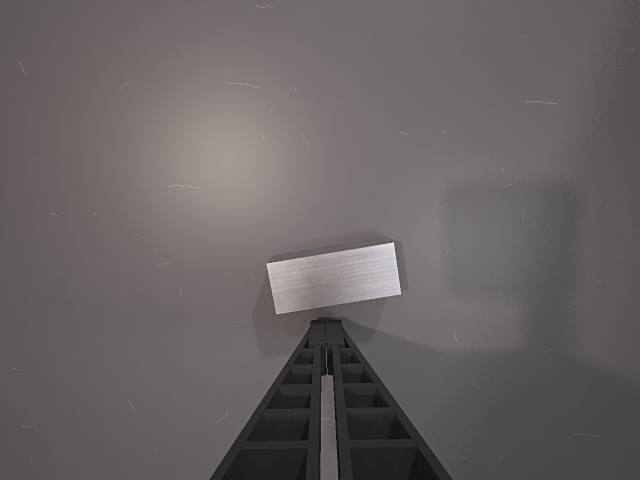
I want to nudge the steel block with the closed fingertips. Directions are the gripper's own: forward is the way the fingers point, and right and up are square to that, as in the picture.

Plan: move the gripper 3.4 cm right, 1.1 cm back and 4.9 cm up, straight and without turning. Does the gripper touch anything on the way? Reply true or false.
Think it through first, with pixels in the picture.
Path of the gripper's tip: (326, 334) to (405, 230)
Height above the table: 0.8 cm to 1.9 cm
After 1.3 cm, a finger hits the steel block at (328, 305).
Answer: true
